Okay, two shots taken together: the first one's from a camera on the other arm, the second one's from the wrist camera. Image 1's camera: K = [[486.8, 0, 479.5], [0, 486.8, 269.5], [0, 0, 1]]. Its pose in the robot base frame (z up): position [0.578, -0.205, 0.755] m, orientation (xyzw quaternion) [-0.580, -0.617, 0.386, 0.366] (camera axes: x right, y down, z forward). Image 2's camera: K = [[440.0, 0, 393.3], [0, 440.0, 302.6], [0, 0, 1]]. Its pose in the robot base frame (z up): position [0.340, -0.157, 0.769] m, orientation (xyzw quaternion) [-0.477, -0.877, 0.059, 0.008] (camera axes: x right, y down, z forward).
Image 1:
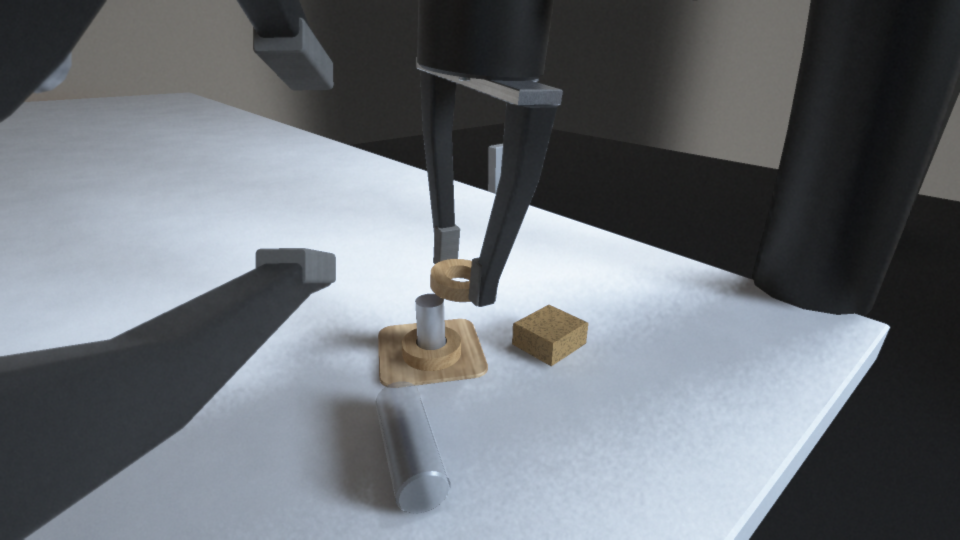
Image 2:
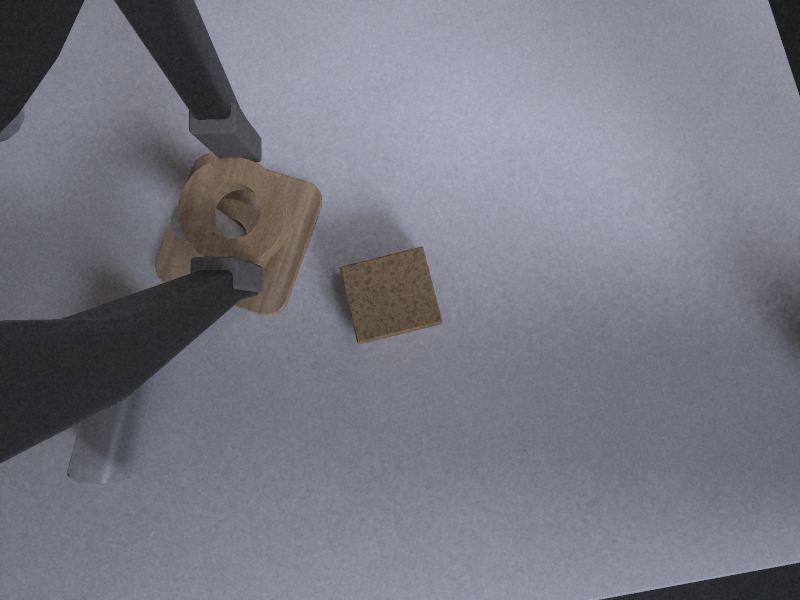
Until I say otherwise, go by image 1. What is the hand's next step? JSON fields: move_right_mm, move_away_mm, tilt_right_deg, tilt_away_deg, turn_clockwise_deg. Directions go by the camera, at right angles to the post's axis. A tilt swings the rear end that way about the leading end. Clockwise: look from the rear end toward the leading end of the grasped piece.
{"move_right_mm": -17.2, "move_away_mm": -7.6, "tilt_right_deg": -5, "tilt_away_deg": 4, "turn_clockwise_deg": 0}
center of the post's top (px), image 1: [429, 300]
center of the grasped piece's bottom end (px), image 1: [459, 286]
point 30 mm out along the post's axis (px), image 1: [427, 250]
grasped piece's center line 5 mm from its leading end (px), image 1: [460, 278]
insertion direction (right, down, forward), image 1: [0.00, 0.90, 0.43]
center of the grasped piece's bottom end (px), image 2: [241, 216]
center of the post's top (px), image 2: [193, 219]
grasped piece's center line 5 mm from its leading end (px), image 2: [236, 213]
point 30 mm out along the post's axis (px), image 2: [140, 187]
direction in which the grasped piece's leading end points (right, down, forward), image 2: [0.00, 0.02, 1.00]
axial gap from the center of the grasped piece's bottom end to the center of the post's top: 4 mm
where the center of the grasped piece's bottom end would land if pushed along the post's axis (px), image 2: [246, 220]
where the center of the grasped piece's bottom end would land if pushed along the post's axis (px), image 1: [460, 292]
